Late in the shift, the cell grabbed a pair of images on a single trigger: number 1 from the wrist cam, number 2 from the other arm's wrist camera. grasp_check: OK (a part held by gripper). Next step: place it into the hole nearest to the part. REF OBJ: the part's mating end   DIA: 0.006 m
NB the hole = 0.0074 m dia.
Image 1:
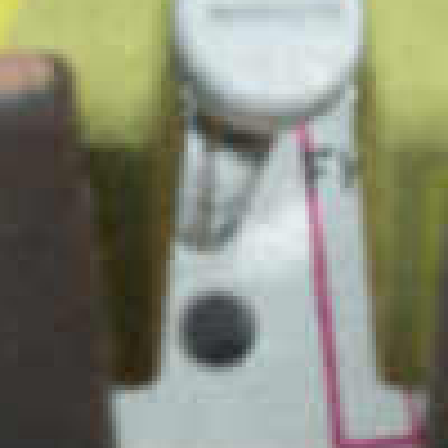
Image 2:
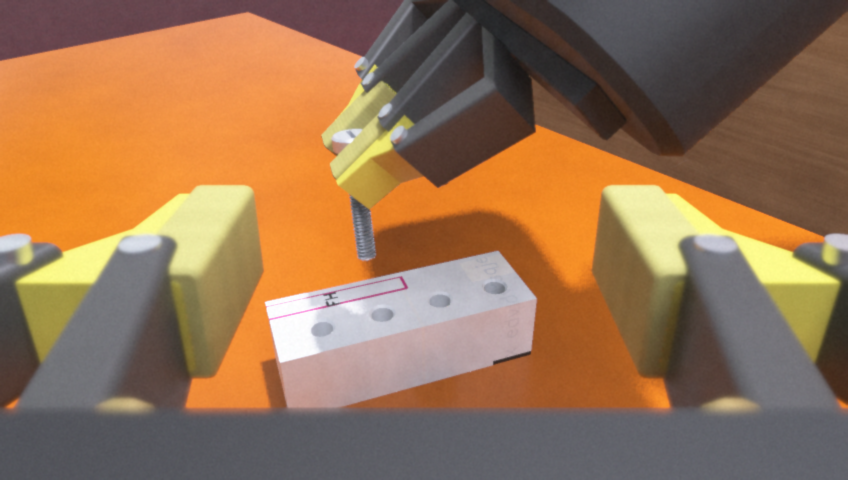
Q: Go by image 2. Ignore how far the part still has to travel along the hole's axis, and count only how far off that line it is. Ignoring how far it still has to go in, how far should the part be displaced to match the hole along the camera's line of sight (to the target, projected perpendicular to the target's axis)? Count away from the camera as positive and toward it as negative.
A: +1.2 mm
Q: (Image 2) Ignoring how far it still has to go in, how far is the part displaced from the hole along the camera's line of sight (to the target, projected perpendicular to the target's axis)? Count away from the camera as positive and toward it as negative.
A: -1.2 mm
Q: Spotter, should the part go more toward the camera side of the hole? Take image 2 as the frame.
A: No
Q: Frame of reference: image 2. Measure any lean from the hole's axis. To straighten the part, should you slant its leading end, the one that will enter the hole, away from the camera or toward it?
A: away
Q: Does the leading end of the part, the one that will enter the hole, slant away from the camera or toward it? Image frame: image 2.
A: toward
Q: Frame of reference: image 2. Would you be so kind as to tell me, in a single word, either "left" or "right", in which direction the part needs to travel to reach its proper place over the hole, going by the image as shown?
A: right
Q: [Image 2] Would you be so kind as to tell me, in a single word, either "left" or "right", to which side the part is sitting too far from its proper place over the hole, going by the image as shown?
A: left
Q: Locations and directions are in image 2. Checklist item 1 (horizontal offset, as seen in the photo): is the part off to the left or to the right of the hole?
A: Left
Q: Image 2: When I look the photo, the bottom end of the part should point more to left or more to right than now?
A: left
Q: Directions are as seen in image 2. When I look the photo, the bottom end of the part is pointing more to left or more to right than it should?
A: right
